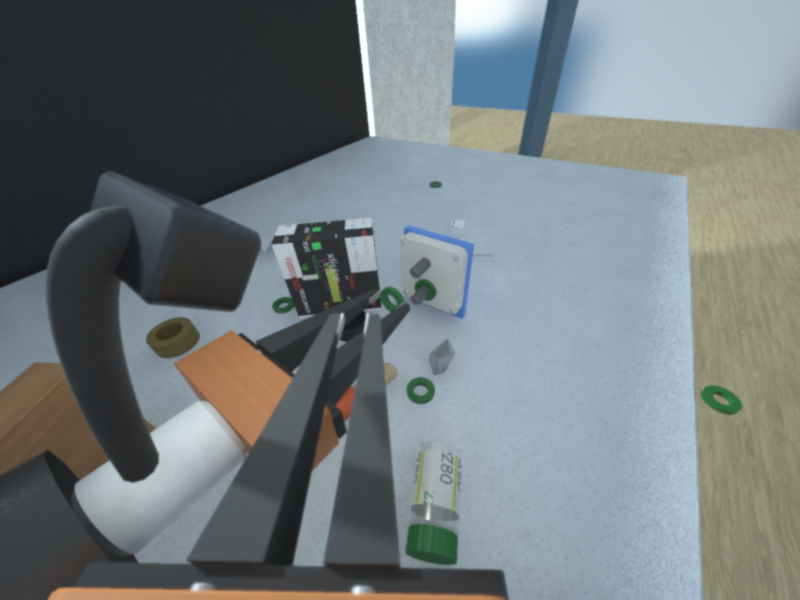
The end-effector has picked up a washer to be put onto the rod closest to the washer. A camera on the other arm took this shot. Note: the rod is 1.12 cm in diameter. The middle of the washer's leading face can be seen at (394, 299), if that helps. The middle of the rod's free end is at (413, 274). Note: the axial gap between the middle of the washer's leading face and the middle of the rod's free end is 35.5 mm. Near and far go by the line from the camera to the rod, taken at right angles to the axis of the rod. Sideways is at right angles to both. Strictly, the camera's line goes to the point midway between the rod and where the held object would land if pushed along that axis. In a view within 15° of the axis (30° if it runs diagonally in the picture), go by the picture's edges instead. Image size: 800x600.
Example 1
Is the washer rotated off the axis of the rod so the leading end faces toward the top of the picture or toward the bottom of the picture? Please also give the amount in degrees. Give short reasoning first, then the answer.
Leading end at (394, 299)
10 mm back along its center line: (386, 305)
If it were straight, that would be at (387, 305)
The difference has a component of 1.1 px toward the top of the picture
At about 1.25 px/mm, that's 1.1 / 1.25 = 0.9 mm
Its tail end leans asin(0.9 / 10) = 5° that way, so its leading end points toward the bottom of the picture
Answer: 5° down

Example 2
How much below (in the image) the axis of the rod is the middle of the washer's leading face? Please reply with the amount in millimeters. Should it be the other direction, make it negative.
3.9

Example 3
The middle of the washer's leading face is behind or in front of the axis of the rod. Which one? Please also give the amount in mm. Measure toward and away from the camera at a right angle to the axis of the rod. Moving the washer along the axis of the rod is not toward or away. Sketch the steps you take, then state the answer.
Leading end at (394, 299), rod at (413, 274)
Gap along the axis ≈ 35.5 mm
Pushed straight on, it lands at (417, 276)
Its miss has a component of 1.1 px toward the viewer
Scale that way ≈ 0.76 px/mm
Offset = 1.1 / 0.76 = 1.4 mm
Answer: 1.4 mm in front

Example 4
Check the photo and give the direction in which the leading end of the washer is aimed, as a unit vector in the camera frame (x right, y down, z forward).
[0.61, -0.51, 0.60]

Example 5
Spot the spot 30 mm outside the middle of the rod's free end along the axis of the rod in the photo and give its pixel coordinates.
(394, 292)

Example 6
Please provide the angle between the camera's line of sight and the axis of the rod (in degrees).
48

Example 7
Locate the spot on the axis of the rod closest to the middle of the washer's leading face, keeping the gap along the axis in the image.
(390, 296)
